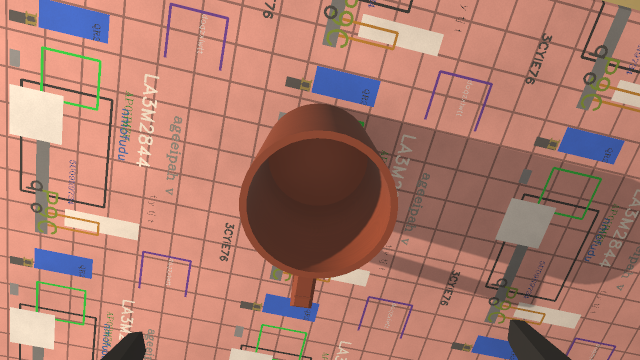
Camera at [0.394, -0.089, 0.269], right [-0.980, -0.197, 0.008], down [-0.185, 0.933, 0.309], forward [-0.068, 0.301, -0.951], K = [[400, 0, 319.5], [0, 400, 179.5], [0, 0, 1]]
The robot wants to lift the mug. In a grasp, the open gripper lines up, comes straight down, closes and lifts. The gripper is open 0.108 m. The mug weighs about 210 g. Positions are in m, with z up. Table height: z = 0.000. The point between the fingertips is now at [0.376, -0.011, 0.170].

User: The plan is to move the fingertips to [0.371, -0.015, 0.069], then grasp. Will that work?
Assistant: Yes.

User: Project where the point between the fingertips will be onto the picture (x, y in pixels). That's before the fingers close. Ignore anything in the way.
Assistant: [332, 201]

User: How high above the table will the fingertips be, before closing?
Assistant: 0.069 m

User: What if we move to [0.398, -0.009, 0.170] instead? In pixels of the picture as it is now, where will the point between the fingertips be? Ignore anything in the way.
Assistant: [253, 328]

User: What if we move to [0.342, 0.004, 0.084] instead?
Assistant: [381, 255]

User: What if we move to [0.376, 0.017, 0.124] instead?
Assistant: [310, 314]
